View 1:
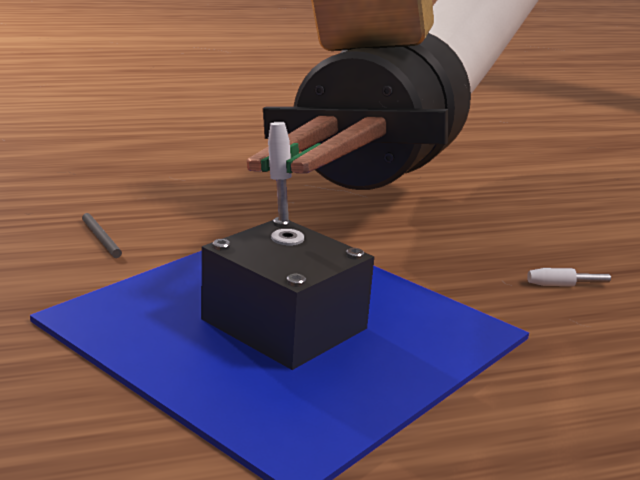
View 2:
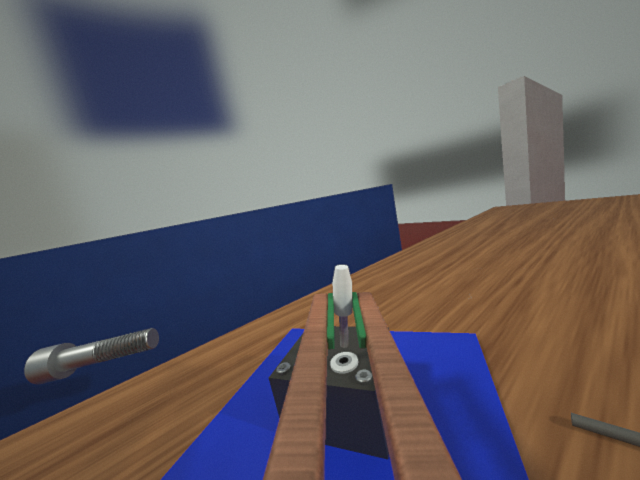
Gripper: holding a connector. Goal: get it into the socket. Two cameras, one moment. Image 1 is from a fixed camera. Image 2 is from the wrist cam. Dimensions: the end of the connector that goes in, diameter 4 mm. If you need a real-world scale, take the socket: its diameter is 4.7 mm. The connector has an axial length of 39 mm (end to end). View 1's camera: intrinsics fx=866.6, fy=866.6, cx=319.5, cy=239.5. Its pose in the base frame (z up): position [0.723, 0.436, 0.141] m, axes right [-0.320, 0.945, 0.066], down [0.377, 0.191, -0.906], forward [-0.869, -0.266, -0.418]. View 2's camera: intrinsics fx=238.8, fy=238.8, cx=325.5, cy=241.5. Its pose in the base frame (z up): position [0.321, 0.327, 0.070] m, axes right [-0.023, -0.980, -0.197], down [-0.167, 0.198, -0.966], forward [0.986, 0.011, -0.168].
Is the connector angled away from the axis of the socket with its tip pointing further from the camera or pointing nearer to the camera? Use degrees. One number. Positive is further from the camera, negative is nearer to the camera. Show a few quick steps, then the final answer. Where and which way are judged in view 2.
If it were straight, the connector would be seen about 56° from end-on
It's seen about 52° from end-on
Its rear end leans 56 - 52 = 4° nearer to the camera, so its tip points further from the camera
Final answer: 4
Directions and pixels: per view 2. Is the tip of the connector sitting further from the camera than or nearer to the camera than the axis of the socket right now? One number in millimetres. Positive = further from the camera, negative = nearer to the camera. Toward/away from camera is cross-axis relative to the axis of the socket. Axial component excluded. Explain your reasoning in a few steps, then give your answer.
View 2: tip at (344, 345), socket at (343, 360)
View 1: tip at (283, 220), socket at (287, 235)
Let g be the gap along the axis, d the offset away from view 2's camera, and s the offset to the right in view 2
s ≈ 1.7 mm
In view 2 it looks 5.9 mm out along the axis: 0.81 g + 0.59 d = 5.9
In view 1 it looks 5.6 mm out along the axis: 0.91 g - 0.4 d + 0.13 s = 5.6
Solving: g = 6.4 mm, d = 1.2 mm
Final answer: 1.2
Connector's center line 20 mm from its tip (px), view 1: (280, 172)
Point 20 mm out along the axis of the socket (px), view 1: (290, 189)
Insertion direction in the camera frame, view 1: [-0.07, 0.91, 0.42]
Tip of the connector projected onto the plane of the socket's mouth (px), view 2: (346, 358)
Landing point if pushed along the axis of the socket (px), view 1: (283, 235)
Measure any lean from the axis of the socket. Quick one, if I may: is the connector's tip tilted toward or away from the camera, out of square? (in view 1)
Toward
